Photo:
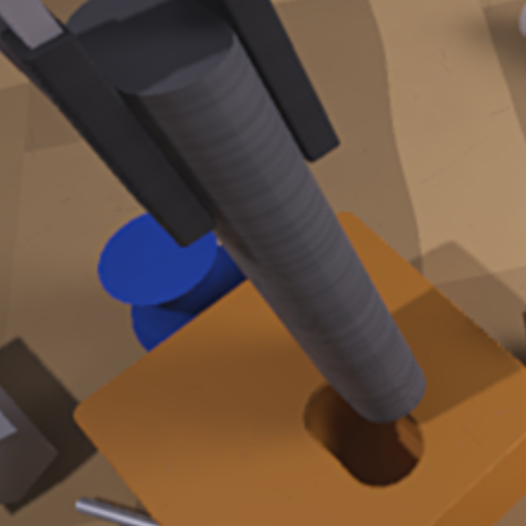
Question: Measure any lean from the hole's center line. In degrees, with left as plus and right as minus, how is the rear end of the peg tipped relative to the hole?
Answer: +4°
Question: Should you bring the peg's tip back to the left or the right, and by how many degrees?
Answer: The left, 4°
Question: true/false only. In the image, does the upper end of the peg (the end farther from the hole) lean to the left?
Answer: true
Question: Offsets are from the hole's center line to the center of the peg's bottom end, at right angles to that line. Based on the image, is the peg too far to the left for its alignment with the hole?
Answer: No
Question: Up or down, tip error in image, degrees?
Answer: Down 6°
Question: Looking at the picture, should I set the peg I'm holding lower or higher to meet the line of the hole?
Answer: lower
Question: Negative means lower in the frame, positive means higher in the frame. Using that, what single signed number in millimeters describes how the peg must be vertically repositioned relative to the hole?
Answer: -13.3 mm
